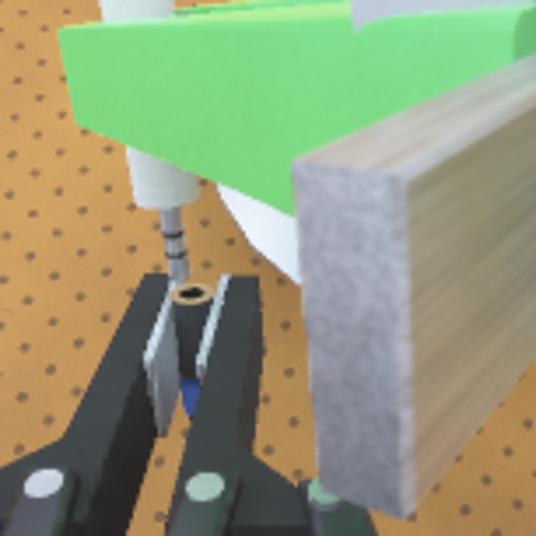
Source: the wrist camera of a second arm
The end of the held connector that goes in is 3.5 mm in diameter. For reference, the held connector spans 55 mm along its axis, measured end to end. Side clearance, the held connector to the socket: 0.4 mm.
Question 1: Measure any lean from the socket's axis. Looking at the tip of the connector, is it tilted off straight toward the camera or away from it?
Toward
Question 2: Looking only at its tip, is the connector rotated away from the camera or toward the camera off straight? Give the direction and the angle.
Toward the camera, 3°
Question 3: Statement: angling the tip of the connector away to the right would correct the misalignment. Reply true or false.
false
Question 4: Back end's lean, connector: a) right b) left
b
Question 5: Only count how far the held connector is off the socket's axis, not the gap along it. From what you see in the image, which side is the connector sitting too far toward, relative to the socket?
The left
